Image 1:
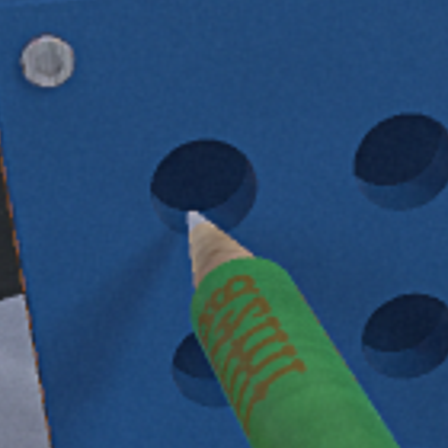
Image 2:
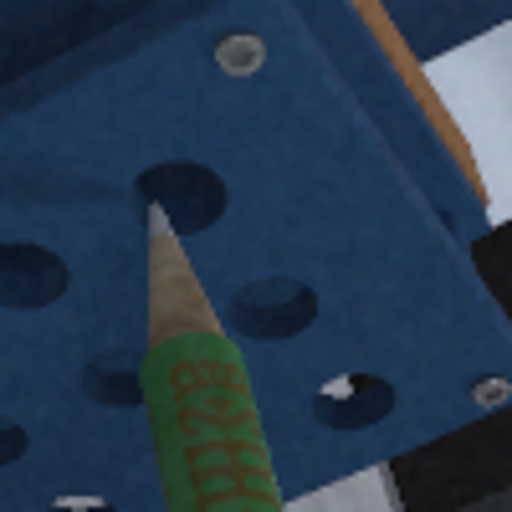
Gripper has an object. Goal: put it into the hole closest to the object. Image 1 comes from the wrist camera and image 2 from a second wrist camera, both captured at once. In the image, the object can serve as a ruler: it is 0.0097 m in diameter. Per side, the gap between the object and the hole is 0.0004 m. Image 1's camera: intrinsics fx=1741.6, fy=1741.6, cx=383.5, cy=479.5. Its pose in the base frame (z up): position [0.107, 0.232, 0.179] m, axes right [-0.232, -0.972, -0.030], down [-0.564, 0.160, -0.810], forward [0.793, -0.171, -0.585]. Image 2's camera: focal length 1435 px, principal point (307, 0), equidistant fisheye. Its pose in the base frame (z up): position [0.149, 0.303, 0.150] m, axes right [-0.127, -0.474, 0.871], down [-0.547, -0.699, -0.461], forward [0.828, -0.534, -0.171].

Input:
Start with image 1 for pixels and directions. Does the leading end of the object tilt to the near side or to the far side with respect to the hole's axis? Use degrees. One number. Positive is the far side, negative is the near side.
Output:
3
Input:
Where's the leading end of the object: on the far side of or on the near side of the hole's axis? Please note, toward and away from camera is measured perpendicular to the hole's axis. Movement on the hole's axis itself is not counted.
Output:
far side
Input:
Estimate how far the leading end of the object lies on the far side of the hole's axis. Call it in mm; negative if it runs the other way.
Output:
1.5
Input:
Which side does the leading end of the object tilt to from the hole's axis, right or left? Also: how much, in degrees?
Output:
5° left
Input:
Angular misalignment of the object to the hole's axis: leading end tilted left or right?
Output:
left
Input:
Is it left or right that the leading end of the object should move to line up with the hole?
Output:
right
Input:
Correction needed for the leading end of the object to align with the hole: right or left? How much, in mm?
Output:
1.9 mm right
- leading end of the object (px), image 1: (192, 215)
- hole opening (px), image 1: (204, 189)
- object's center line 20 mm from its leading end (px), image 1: (238, 297)
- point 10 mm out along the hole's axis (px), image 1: (220, 235)
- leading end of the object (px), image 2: (155, 206)
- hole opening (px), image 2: (177, 199)
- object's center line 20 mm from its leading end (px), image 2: (187, 348)
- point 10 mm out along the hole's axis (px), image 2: (183, 265)
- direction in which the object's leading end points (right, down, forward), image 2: [-0.22, -0.56, 0.80]
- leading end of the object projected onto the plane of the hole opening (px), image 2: (154, 197)
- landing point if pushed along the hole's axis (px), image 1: (190, 208)
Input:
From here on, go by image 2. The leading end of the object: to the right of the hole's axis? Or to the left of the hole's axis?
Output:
left
